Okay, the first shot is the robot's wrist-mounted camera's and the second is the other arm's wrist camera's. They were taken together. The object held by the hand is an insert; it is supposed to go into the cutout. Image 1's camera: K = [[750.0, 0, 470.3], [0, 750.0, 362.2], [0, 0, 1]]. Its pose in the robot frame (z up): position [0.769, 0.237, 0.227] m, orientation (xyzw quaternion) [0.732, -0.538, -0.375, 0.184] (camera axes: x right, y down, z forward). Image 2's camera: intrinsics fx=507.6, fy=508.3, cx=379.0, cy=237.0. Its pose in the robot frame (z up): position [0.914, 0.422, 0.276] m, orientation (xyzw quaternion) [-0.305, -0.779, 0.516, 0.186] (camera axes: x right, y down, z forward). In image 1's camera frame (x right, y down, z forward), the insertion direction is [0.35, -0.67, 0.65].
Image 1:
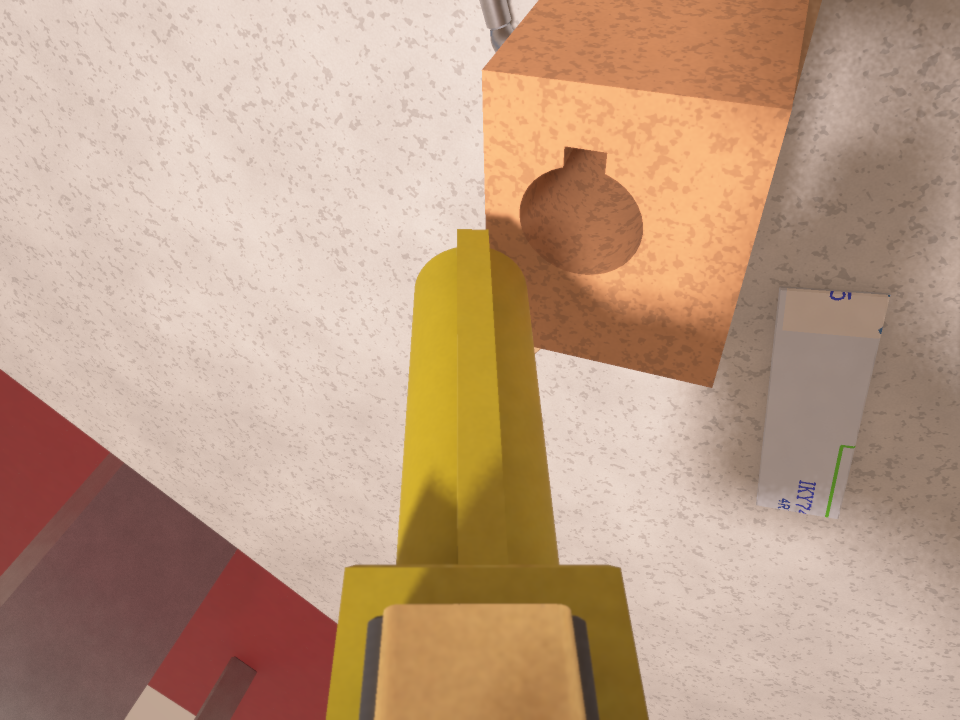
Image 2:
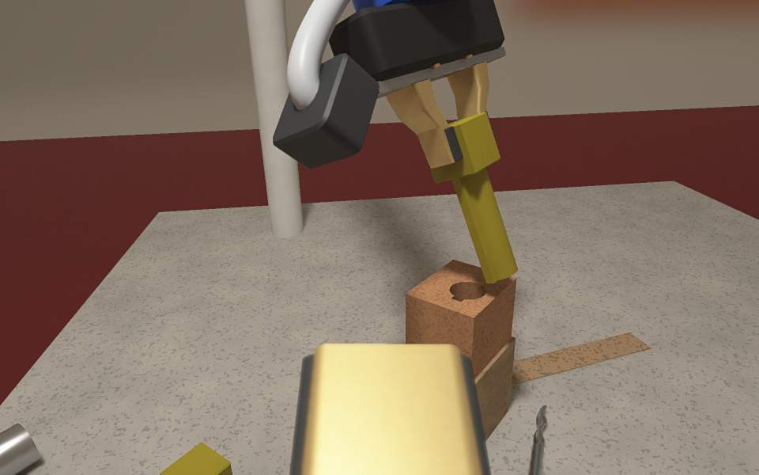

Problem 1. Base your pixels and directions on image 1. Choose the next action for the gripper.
Tilt the insert's rear end 19 deg left and 11 deg to the far side, pivoting on its tip. Turn it 3 deg counterclockwise, as seen from its rear end. Move the insert 12.0 mm right and 16.3 mm to the near side. Then guide it straight in.
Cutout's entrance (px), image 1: (579, 223)
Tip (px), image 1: (470, 293)
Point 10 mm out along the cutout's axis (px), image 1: (564, 255)
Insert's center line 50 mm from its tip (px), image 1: (476, 510)
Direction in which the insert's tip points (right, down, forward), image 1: [-0.01, -0.67, 0.74]
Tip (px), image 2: (501, 273)
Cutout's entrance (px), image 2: (467, 290)
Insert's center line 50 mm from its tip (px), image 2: (476, 198)
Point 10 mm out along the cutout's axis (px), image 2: (468, 276)
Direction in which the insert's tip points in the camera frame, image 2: [0.34, 0.92, 0.20]
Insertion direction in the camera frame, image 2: [0.03, 0.92, 0.40]
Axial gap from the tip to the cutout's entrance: 12.5 mm
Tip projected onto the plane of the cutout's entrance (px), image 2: (499, 291)
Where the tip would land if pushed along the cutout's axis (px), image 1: (492, 254)
